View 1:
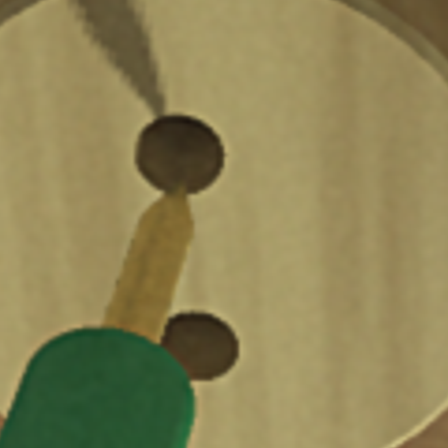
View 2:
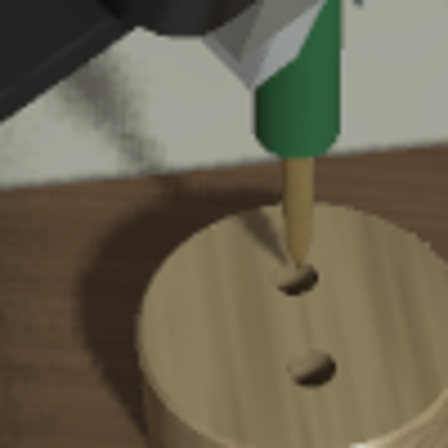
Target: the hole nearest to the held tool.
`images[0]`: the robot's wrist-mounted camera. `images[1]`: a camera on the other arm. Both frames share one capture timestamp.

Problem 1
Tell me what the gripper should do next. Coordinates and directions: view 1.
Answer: It's lined up and straight, so guide it straight in.
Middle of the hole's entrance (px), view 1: (178, 155)
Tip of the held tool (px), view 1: (181, 184)
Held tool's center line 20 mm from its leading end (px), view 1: (131, 328)
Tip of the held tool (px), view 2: (298, 268)
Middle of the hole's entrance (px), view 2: (294, 277)
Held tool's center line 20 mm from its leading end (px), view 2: (297, 173)
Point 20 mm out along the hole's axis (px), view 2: (292, 183)
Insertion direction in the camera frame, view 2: [-0.02, 0.54, 0.84]
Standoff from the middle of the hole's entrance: 2.8 mm
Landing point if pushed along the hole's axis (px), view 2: (298, 281)
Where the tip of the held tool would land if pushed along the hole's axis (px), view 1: (187, 165)
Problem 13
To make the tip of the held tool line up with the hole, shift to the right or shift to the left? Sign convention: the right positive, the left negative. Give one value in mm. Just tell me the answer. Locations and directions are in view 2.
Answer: -0.7
